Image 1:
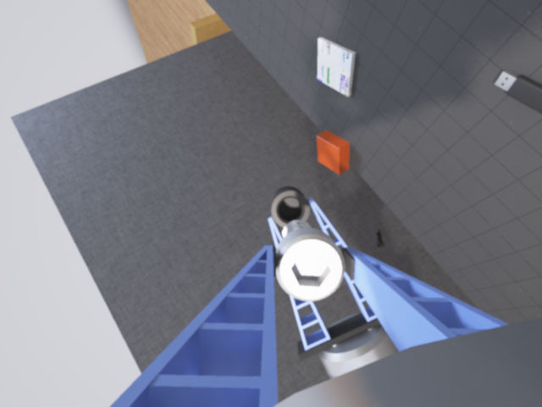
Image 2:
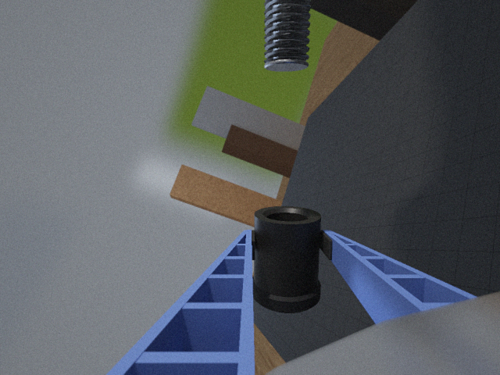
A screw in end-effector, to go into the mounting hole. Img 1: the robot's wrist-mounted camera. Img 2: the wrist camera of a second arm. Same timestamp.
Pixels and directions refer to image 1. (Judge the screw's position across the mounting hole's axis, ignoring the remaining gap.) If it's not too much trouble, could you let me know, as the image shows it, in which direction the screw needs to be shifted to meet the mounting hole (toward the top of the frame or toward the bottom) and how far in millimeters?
Toward the top of the frame, 6.7 mm
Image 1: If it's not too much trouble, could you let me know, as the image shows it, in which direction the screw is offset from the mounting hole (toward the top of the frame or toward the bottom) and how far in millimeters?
Toward the bottom of the frame, 6.7 mm
